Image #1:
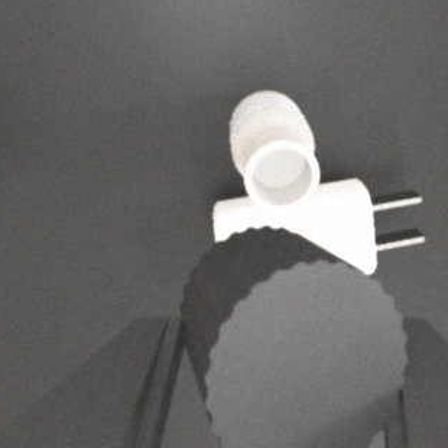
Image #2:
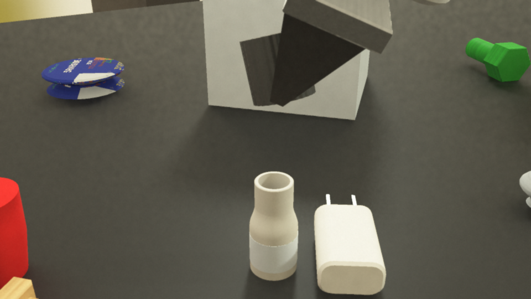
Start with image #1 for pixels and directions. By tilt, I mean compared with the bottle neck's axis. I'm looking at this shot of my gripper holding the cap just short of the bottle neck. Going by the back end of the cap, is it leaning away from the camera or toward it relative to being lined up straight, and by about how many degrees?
Toward the camera, 12°
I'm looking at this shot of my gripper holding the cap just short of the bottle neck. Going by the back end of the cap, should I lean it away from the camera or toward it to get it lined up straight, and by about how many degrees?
Away from the camera, 12°
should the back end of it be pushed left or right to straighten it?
left
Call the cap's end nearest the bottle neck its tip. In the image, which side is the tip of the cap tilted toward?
Left
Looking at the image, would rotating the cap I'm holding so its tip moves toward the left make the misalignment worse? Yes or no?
Yes
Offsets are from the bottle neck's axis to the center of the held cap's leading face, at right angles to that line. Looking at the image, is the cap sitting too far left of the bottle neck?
Yes
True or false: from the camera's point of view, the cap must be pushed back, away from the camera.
False
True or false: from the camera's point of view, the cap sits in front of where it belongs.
False
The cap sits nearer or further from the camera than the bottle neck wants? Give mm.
Further, 3.2 mm.
